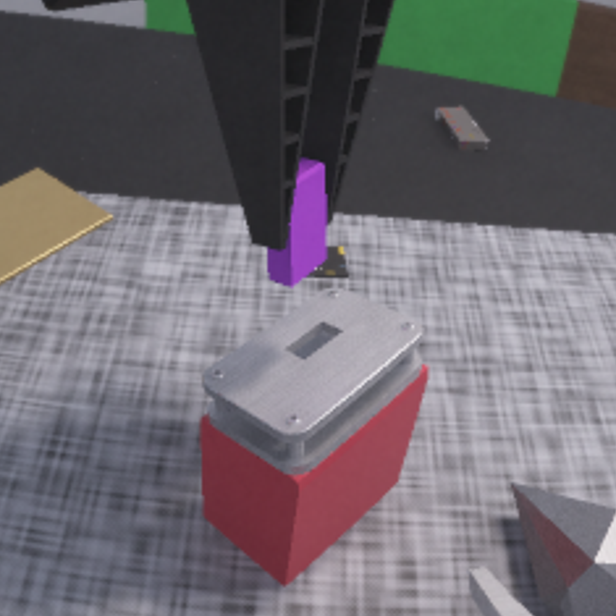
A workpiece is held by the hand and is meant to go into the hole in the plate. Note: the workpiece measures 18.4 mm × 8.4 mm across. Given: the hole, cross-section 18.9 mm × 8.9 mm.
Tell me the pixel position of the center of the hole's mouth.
[313, 340]
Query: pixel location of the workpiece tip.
[297, 272]
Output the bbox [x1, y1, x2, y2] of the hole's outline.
[284, 321, 343, 360]
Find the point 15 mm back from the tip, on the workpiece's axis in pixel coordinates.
[296, 228]
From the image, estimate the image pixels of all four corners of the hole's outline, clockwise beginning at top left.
[284, 349], [322, 321], [343, 330], [304, 360]
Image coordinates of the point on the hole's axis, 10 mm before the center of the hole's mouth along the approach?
[312, 315]
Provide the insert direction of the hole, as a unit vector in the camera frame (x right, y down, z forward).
[0.07, 0.89, 0.46]
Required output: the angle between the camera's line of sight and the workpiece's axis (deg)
58 degrees
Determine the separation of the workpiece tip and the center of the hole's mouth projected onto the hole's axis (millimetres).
29 mm
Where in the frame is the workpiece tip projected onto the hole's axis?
[308, 263]
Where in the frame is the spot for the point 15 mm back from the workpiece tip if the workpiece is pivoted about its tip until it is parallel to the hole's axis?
[294, 228]
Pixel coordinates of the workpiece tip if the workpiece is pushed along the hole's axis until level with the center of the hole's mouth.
[303, 349]
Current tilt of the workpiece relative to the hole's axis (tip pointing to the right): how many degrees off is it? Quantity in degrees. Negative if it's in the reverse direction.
-2
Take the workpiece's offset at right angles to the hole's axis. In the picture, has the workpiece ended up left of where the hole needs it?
Yes
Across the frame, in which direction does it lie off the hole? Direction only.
left
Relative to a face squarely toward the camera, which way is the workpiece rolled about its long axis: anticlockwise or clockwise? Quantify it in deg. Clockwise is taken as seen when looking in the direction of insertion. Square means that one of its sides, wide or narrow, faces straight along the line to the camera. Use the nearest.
clockwise, 34 degrees
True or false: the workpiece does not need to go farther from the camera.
False
